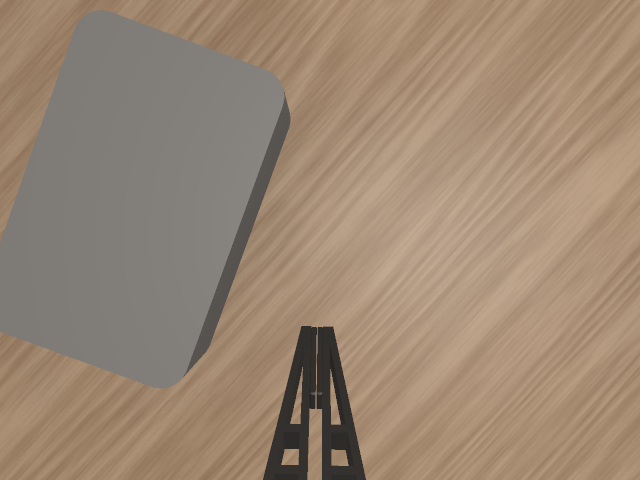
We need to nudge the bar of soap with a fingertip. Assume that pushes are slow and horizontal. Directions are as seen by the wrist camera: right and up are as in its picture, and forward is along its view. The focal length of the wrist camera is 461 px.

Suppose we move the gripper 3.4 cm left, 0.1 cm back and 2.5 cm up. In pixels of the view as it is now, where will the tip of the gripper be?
[178, 232]

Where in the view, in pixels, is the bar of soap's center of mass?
[149, 203]

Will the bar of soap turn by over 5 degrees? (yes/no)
no

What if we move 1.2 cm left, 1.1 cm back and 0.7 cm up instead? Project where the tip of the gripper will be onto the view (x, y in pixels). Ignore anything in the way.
[261, 314]

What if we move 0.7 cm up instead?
[317, 305]

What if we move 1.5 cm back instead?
[316, 348]

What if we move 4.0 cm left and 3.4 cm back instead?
[83, 375]

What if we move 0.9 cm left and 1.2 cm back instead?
[276, 345]
